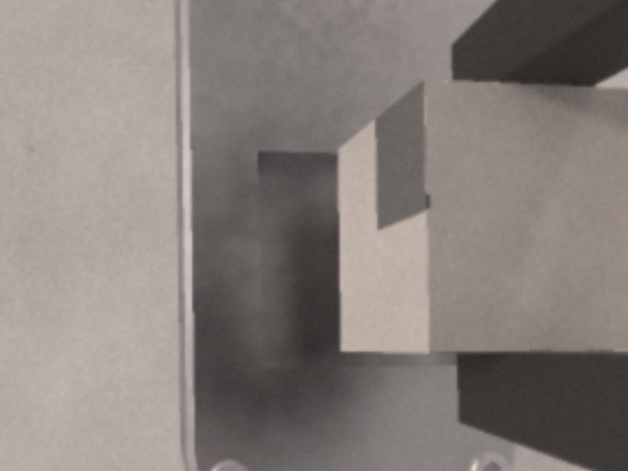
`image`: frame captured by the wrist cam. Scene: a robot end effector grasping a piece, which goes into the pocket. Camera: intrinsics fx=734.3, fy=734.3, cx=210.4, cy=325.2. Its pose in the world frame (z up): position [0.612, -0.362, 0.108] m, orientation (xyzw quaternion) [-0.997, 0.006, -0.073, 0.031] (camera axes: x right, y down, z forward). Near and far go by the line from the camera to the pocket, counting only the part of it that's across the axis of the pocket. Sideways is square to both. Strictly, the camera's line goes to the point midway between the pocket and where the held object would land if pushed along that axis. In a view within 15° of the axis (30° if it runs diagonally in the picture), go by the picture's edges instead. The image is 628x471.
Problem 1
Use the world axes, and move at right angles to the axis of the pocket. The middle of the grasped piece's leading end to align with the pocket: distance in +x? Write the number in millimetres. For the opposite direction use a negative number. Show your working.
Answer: Move down in the image ≈ -2.3 mm, along [0.36, -0.93, 0.00]
Move away from the camera ≈ -4.5 mm, along [0.93, 0.36, 0.00]
x: -2.3 × 0.36 + -4.5 × 0.93 = -5.0 mm
Final answer: -5.0
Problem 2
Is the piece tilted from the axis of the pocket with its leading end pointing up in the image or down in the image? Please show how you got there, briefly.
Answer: Leading end at (434, 250)
20 mm back along its center line: (525, 225)
If it were straight, that would be at (524, 217)
The difference has a component of 7.1 px down in the image
At about 10.04 px/mm, that's 7.1 / 10.04 = 0.7 mm
Its back end leans asin(0.7 / 20) = 2° that way, so its leading end points up in the image
Final answer: Up
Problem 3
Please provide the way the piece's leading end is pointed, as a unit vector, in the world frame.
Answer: [0.00, 0.04, -1.00]
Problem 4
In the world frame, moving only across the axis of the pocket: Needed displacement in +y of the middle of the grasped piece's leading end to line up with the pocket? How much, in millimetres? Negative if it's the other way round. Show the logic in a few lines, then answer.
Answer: Move down in the image ≈ -2.3 mm, along [0.36, -0.93, 0.00]
Move away from the camera ≈ -4.5 mm, along [0.93, 0.36, 0.00]
y: -2.3 × -0.93 + -4.5 × 0.36 = 0.5 mm
Final answer: 0.5
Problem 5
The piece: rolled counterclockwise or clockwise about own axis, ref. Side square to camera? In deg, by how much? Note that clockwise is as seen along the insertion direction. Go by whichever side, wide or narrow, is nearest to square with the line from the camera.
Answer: Clockwise, 15 deg
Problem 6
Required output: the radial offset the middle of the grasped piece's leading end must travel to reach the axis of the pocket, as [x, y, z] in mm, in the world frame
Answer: [-5.0, 0.6, 0.0]
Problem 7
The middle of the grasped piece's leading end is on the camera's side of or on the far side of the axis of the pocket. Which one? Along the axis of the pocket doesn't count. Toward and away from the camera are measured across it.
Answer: Far side
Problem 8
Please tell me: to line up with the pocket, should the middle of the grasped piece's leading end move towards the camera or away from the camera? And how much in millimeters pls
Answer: Towards, 4.5 mm
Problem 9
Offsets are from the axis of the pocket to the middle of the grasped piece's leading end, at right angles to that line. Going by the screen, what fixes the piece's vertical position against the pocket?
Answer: Bring it higher
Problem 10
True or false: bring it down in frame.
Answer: False
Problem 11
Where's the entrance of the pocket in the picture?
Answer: (365, 259)
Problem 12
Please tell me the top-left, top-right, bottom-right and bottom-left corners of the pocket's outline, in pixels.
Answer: (257, 150), (462, 156), (469, 365), (262, 368)
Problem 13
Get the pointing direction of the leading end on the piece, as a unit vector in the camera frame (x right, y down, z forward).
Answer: [-0.15, 0.03, 0.99]
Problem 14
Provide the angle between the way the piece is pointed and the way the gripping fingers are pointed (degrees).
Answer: 0 deg
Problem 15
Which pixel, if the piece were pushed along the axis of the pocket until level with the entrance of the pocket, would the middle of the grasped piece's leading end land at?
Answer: (399, 263)
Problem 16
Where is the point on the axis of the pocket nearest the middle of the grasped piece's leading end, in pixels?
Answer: (397, 245)
